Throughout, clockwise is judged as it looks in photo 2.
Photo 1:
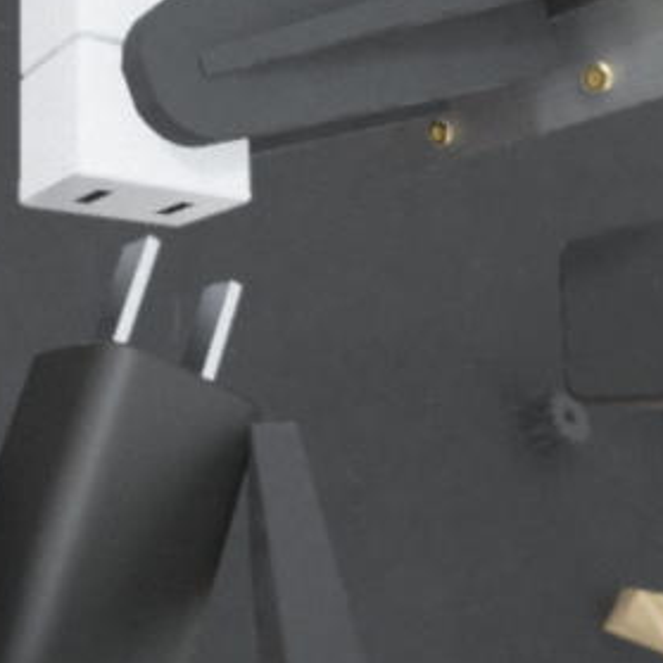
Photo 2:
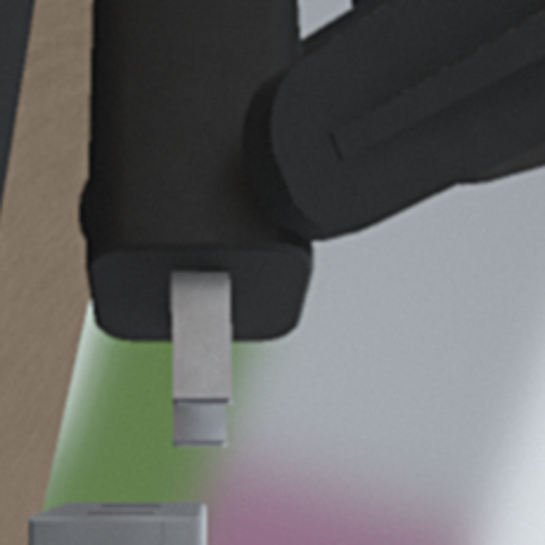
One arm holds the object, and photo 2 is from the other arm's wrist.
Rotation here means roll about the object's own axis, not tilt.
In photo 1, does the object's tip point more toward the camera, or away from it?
away

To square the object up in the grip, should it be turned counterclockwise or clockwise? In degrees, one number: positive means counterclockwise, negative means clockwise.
-34

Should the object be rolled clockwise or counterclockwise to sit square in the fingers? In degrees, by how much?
34° clockwise
